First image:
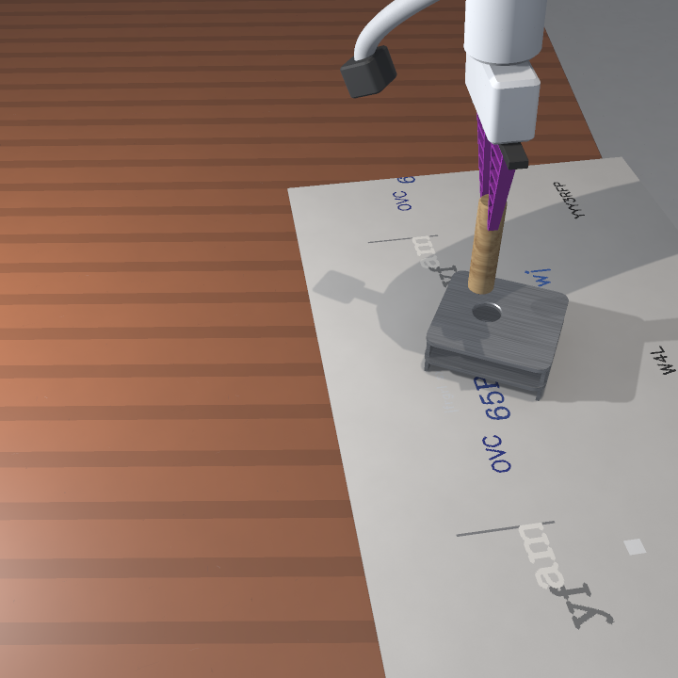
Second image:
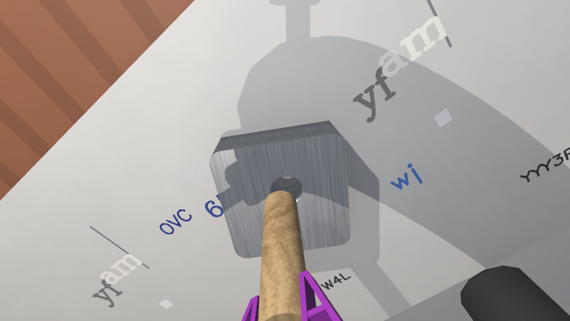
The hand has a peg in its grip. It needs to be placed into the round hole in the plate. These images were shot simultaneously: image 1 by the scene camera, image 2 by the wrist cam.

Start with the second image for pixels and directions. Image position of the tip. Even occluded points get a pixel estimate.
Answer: (280, 203)
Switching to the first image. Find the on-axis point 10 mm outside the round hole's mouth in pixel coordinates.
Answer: (488, 302)
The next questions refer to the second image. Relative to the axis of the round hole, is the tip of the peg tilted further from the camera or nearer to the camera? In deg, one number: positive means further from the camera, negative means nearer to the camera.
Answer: 0.0
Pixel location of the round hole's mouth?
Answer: (286, 190)
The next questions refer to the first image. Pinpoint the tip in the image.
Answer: (480, 286)
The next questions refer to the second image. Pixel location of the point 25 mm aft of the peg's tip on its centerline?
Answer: (281, 229)
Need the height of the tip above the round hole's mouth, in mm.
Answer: 26.9 mm
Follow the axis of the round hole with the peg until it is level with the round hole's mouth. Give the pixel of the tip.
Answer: (279, 182)
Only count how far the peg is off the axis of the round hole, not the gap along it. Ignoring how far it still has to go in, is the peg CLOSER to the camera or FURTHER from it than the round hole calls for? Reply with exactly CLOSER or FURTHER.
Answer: CLOSER
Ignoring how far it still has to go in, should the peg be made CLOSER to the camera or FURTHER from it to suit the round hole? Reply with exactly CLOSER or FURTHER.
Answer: FURTHER
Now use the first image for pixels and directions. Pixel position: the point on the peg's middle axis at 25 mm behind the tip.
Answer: (484, 261)
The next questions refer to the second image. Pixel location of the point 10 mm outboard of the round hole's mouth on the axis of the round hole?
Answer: (287, 198)
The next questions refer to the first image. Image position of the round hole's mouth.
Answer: (487, 311)
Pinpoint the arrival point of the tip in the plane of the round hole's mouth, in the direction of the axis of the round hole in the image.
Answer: (476, 312)
